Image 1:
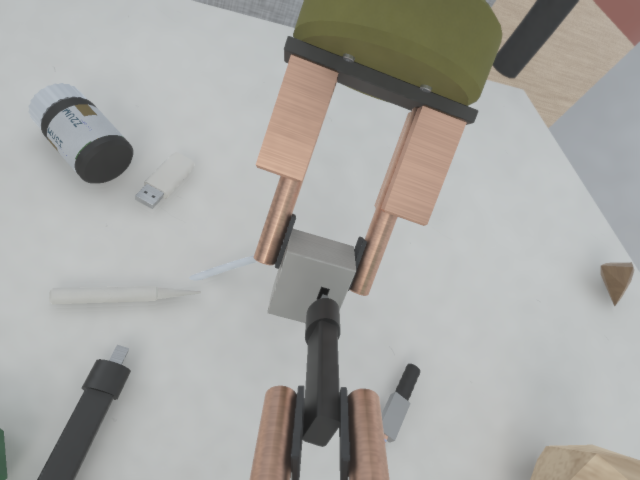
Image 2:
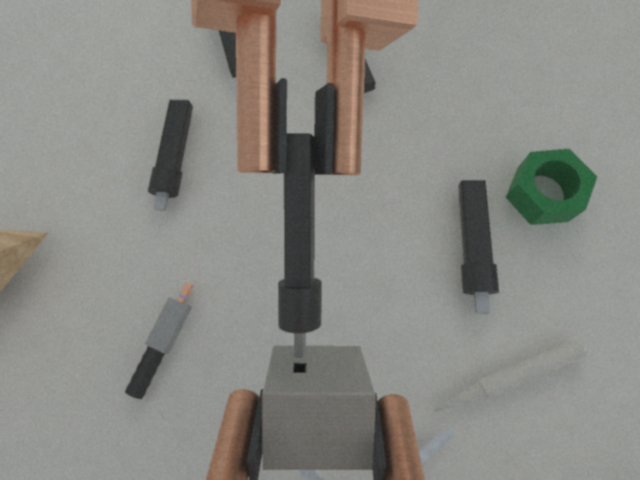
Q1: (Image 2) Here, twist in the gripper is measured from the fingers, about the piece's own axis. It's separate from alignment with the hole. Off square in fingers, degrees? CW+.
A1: +24°
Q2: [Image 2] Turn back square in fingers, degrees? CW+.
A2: -24°
